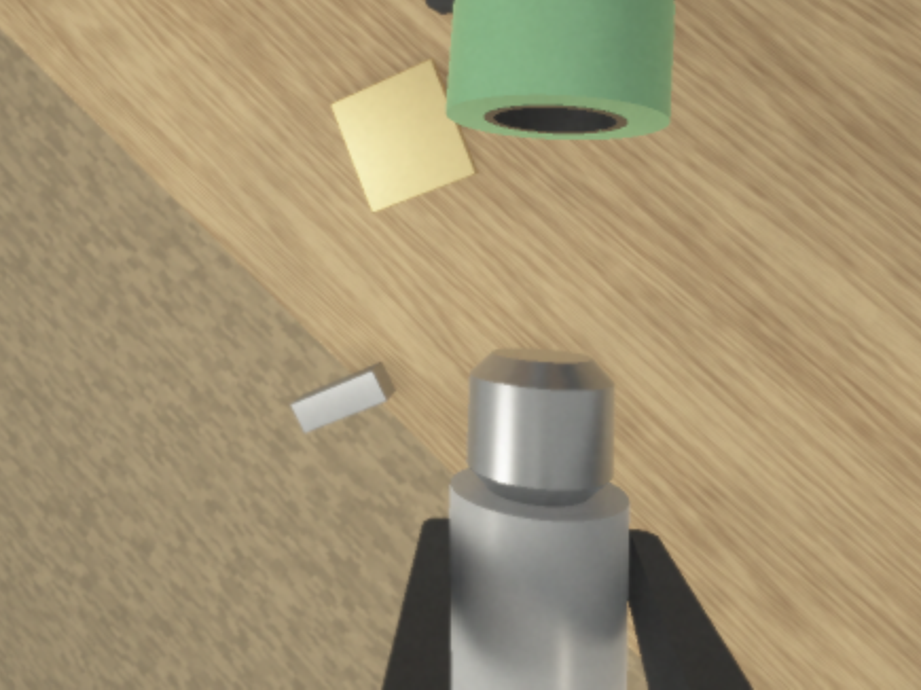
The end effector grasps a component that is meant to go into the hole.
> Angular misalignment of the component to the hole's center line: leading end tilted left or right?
Left
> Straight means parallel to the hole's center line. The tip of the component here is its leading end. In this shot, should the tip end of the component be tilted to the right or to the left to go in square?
It should be tilted to the right.
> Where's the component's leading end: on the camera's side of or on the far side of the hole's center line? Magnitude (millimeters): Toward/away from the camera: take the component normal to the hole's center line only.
13.8 mm to the camera's side
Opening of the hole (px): (554, 120)
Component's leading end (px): (541, 354)
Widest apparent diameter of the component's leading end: 101 px
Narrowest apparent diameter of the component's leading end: 13 px
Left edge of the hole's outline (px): (493, 118)
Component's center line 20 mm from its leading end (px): (536, 547)
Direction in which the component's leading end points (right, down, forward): [0.05, -0.99, 0.11]
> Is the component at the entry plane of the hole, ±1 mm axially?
No
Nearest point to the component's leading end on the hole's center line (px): (541, 341)
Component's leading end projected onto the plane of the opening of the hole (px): (556, 96)
